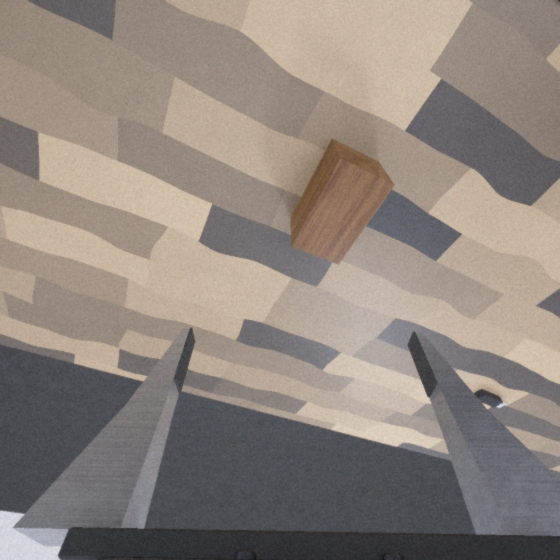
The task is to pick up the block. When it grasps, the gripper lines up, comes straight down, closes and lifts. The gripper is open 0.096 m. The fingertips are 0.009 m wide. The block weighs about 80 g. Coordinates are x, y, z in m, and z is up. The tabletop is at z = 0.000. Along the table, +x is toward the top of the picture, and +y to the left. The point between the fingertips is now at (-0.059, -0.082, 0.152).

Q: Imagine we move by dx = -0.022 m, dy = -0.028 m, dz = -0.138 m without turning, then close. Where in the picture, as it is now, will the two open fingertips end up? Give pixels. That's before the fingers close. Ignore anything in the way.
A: (269, 225) and (385, 227)

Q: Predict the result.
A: It's held firmly, and lifts cleanly.

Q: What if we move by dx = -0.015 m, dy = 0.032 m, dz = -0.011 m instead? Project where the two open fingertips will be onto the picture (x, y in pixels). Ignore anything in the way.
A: (140, 337) and (331, 340)

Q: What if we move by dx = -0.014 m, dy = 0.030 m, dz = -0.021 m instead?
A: (149, 320) and (332, 324)

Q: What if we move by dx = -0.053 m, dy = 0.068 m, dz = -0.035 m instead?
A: (113, 348) and (263, 350)

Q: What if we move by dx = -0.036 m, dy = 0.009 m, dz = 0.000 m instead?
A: (187, 381) and (373, 384)
